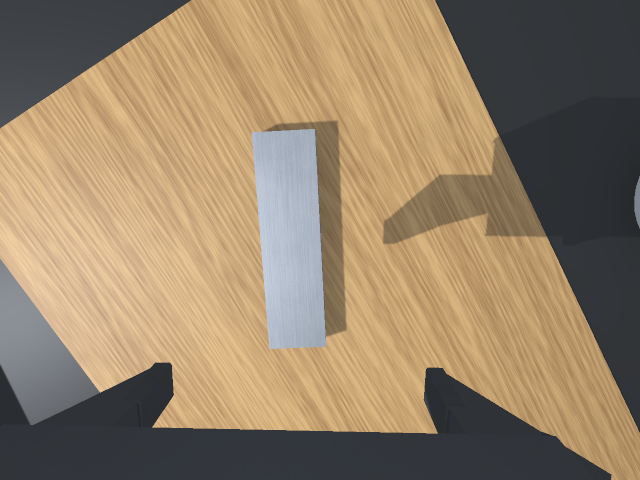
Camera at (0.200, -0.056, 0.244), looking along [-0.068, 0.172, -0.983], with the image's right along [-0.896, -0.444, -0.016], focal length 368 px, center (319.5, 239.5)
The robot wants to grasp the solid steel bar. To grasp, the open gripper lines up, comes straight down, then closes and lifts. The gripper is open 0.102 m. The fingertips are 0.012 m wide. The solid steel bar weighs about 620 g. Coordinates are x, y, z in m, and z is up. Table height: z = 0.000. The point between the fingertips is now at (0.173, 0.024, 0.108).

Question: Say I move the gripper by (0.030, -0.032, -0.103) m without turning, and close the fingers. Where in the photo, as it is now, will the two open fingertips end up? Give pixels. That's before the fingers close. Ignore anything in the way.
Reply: (212, 234) and (366, 236)

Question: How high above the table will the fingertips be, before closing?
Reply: 0.004 m

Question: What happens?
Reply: It's held firmly, and lifts cleanly.

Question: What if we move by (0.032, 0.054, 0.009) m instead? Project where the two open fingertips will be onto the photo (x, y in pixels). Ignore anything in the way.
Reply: (40, 467) and (293, 473)

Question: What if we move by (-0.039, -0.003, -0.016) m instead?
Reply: (269, 390) and (493, 394)

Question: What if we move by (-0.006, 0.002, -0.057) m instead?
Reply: (223, 330) and (405, 333)

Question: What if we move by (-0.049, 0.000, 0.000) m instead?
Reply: (281, 427) and (528, 433)

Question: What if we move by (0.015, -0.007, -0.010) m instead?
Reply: (156, 339) and (394, 343)

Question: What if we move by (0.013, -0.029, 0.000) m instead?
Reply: (169, 306) and (431, 310)

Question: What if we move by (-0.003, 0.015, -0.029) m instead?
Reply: (191, 373) and (398, 377)
